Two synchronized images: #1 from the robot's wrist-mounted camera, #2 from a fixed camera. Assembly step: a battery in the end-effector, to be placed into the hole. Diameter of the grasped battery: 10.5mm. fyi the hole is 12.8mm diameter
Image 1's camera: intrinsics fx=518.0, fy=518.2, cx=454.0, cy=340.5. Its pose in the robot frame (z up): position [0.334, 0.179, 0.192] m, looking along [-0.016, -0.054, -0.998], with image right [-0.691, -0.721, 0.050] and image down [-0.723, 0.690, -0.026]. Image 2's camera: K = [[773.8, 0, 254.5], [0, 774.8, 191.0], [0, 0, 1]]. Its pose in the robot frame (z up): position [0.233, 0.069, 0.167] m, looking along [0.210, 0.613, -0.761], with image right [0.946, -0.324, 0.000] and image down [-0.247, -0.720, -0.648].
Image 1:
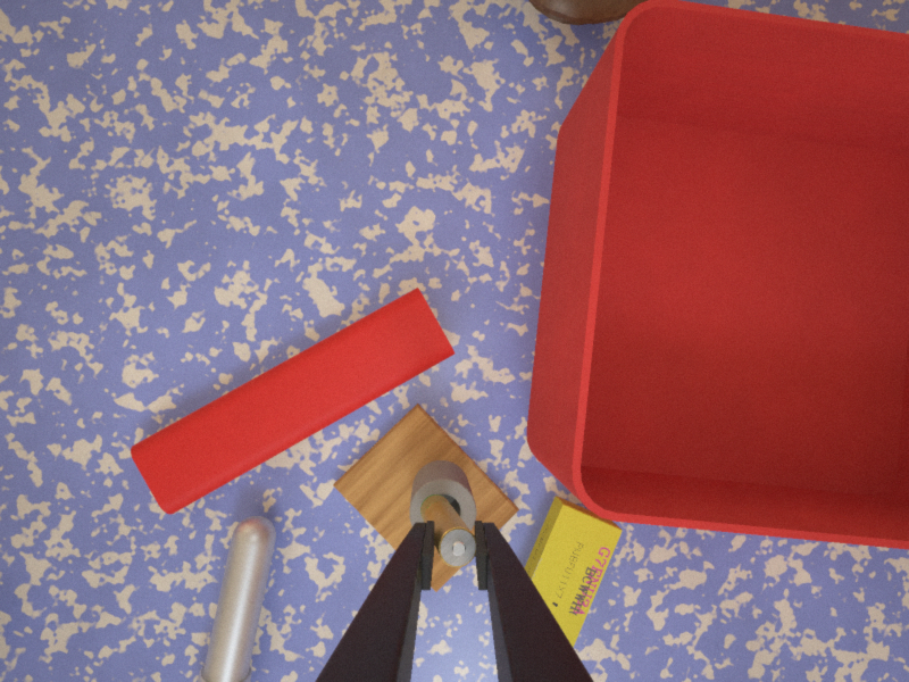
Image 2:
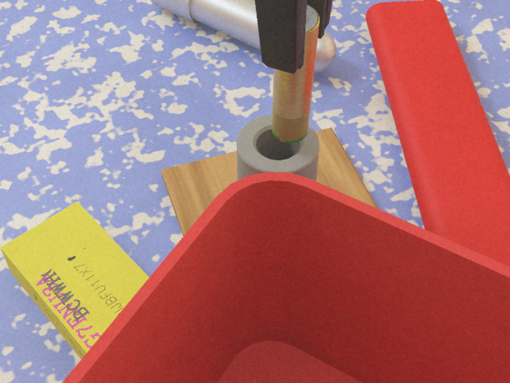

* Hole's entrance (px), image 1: (443, 512)
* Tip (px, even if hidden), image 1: (435, 509)
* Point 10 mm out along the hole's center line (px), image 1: (443, 522)
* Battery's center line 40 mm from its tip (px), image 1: (455, 543)
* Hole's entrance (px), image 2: (278, 142)
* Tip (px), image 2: (289, 129)
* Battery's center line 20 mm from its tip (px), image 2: (293, 83)
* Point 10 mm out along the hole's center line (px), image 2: (278, 116)
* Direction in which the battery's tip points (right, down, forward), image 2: [0.00, 0.53, 0.84]
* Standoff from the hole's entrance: 3.6 mm
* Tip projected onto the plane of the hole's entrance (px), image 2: (289, 137)
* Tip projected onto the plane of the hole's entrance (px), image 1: (435, 506)
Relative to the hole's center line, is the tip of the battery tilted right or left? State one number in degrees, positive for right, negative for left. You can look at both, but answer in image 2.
-1
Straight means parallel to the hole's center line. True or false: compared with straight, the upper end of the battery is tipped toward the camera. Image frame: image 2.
True
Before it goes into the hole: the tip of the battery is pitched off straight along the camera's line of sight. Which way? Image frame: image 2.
Away from the lens
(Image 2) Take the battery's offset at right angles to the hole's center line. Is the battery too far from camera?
Yes
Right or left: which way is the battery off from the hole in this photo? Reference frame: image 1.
It's off to the left.
